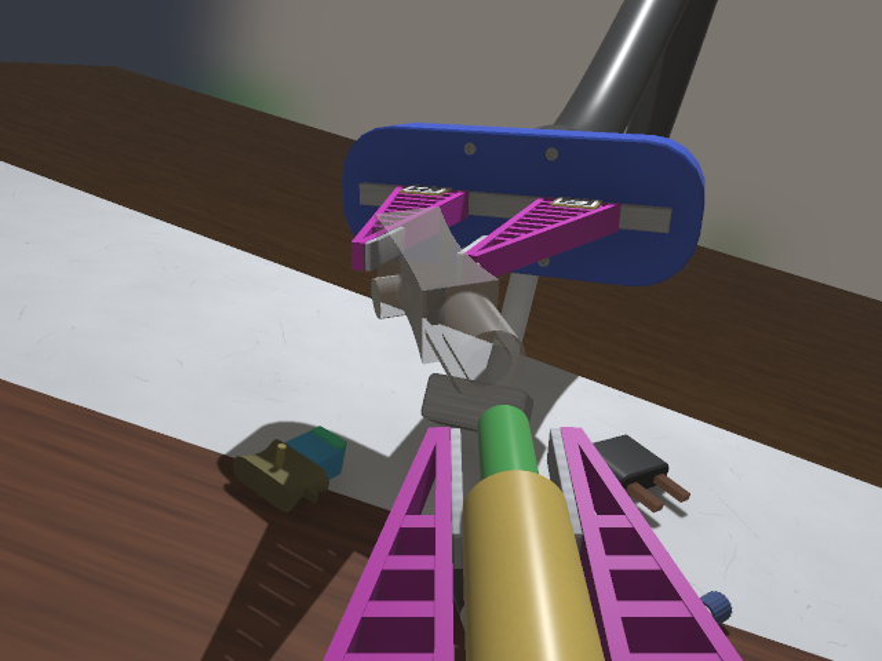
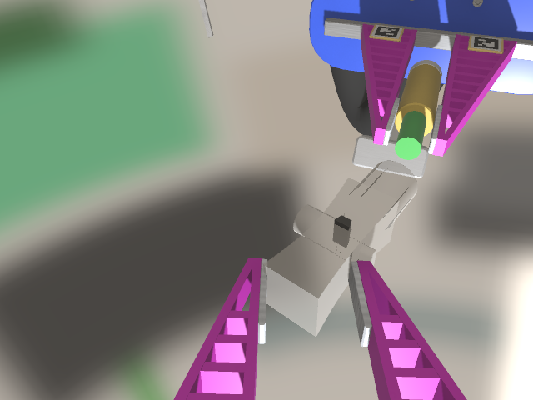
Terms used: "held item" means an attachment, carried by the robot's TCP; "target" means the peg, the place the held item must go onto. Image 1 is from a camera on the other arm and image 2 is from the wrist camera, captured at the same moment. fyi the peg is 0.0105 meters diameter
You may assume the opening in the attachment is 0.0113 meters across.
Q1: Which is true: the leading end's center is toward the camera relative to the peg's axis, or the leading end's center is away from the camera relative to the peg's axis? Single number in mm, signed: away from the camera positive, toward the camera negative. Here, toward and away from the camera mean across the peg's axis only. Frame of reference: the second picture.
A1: 3
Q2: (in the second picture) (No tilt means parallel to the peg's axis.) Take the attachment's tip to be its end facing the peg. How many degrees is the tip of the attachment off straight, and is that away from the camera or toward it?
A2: 9°, toward the camera
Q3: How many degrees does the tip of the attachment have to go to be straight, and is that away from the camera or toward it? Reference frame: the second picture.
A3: 9°, away from the camera
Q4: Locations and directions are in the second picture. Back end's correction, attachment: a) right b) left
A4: a
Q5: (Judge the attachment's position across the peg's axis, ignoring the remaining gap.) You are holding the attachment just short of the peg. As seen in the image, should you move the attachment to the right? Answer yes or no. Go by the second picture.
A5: Yes
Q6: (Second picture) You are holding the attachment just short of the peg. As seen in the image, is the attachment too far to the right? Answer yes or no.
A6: No
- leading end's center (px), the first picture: (488, 366)
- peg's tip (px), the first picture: (503, 427)
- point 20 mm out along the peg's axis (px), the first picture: (496, 380)
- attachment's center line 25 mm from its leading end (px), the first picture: (452, 311)
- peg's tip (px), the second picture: (407, 148)
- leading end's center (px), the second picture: (395, 180)
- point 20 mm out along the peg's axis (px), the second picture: (402, 173)
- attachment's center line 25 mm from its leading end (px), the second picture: (361, 219)
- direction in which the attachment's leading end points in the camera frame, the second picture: [0.63, -0.56, 0.54]
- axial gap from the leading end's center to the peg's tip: 21 mm
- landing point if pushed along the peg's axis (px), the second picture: (401, 154)
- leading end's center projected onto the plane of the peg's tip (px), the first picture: (494, 413)
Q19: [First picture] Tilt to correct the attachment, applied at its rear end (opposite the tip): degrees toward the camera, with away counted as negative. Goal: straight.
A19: -11°
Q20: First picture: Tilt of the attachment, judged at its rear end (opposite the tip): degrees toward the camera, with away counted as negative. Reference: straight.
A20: 11°
